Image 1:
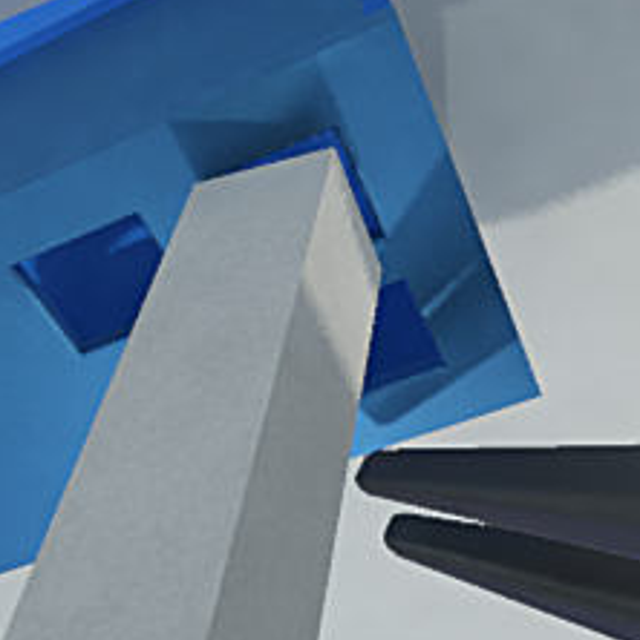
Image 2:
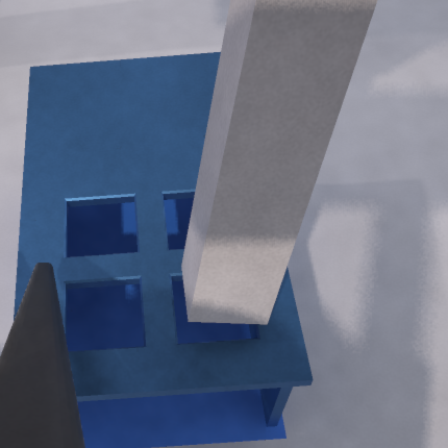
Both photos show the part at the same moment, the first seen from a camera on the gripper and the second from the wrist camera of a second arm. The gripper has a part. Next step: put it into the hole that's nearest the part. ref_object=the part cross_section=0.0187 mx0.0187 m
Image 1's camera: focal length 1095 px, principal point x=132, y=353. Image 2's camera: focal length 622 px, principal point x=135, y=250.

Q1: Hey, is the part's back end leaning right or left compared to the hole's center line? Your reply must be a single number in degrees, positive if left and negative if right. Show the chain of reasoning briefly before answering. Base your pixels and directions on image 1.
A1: Tip at x=289, y=223
50 mm back along its center line: x=205, y=514
If it were straight, that would be at x=349, y=536
The difference has a component of 136.3 px left
At about 10.52 px/mm, that's 136.3 / 10.52 = 13.0 mm
Its back end leans asin(13.0 / 50) = 15° that way, so its tip points right
Answer: 15

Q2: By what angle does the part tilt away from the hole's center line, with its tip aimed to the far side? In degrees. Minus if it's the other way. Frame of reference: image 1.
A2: 5

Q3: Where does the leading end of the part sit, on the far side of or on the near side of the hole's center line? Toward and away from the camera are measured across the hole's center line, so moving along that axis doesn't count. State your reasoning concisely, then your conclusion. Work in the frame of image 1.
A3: Image 1: tip at x=289, y=223, hole at x=290, y=215
Image 2: tip at x=222, y=296, hole at x=212, y=304
Let g be the gap along the axis, d the offset away from image 1's camera, and s the offset to the right in image 1
s ≈ -0.4 mm
In image 1 it looks 1.0 mm out along the axis: 0.6 g + 0.8 d = 1.0
In image 2 it looks 2.0 mm across the axis (right is positive): -1.0 d - 0.02 s = 2.0
Solving: g = 4.3 mm, d = -2.0 mm
Answer: Near side
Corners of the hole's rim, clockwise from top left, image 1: x=193, y=190, x=333, y=130, x=384, y=239, x=252, y=291
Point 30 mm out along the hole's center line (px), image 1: x=321, y=373
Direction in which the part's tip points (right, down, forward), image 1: [0.26, -0.64, 0.72]
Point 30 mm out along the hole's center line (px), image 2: x=220, y=235
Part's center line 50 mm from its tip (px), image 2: x=268, y=115
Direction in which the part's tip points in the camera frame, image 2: [-0.08, 0.74, 0.67]
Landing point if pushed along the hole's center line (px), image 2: x=220, y=304
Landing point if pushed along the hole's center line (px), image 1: x=285, y=204
